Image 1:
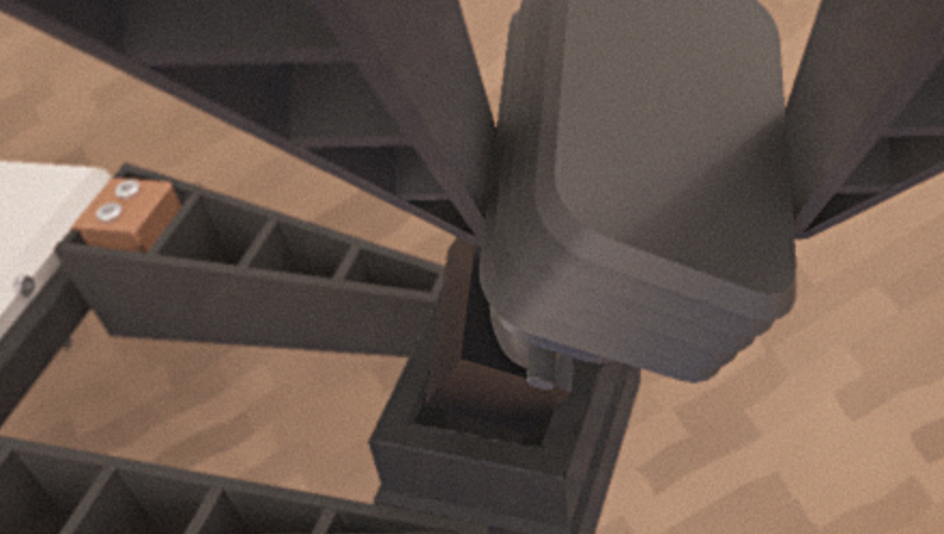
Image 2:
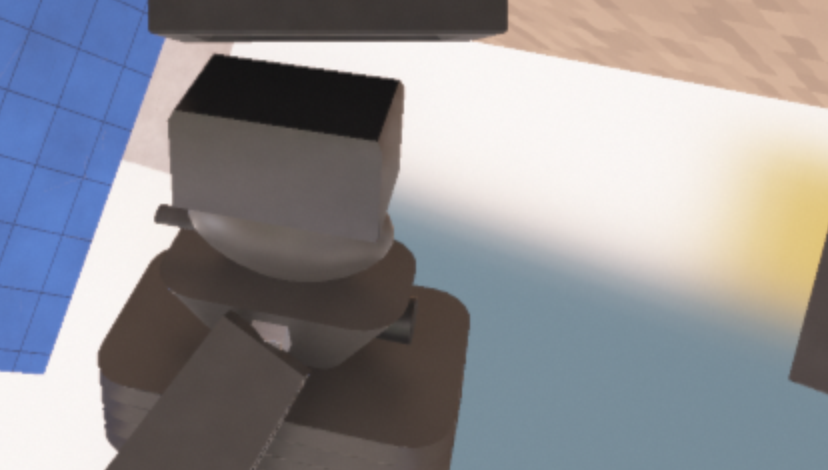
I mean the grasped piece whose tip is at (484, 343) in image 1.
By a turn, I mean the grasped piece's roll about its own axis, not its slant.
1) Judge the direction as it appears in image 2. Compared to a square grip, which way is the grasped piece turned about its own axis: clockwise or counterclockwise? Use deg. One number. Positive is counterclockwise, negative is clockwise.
2
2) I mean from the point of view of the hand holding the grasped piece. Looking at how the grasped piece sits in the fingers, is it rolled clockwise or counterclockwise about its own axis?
clockwise
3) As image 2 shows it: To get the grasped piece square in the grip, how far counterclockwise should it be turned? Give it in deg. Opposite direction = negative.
-2
